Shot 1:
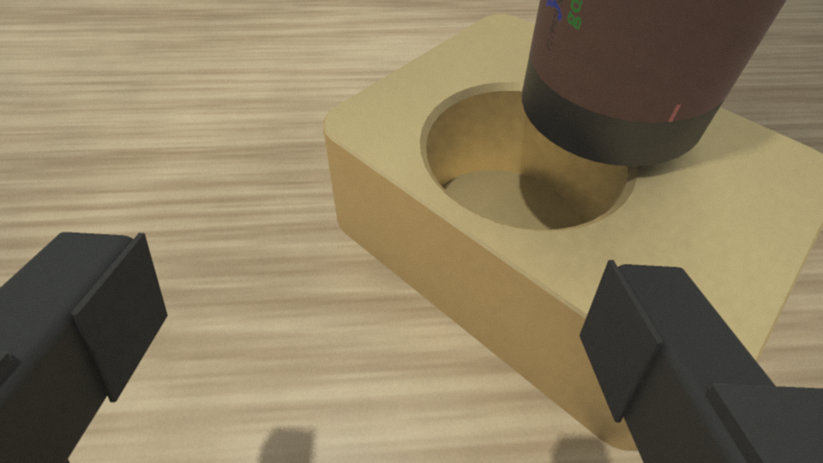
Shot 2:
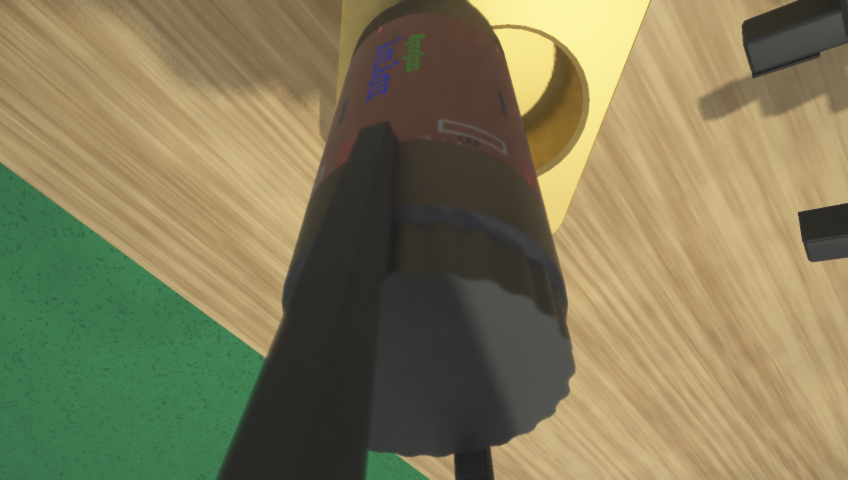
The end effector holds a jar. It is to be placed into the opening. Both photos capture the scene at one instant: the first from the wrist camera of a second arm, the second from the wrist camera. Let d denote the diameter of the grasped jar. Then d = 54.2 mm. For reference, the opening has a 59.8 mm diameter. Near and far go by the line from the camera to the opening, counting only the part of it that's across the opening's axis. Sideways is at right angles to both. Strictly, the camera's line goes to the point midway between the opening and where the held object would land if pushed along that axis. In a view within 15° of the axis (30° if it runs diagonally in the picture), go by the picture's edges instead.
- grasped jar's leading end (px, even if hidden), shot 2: [428, 76]
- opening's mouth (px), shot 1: [526, 146]
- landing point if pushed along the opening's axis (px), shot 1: [604, 117]

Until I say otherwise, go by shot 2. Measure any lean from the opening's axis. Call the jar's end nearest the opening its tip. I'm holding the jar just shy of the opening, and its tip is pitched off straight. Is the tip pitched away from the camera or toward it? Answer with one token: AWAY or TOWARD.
TOWARD

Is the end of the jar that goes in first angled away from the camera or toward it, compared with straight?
toward
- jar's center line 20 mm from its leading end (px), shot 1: [631, 49]
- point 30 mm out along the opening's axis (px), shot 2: [506, 152]
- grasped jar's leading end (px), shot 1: [608, 108]

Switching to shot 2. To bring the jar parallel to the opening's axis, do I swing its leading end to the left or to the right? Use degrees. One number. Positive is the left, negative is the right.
-2.1

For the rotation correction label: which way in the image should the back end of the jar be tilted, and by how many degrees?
Left, 2.1°
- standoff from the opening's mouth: 3 mm
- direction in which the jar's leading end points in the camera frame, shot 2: [0.01, -0.64, 0.77]
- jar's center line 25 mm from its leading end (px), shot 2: [428, 109]

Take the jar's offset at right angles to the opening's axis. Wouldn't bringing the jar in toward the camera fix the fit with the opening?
No
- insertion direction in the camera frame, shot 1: [-0.03, 0.61, 0.79]
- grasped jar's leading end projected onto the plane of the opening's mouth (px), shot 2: [429, 72]
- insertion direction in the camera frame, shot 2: [0.05, -0.61, 0.79]
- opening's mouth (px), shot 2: [501, 112]

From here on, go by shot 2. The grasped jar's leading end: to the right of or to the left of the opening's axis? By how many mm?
26 mm left

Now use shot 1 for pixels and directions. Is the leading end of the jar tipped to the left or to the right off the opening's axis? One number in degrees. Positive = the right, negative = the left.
2.2

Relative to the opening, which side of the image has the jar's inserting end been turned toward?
Right
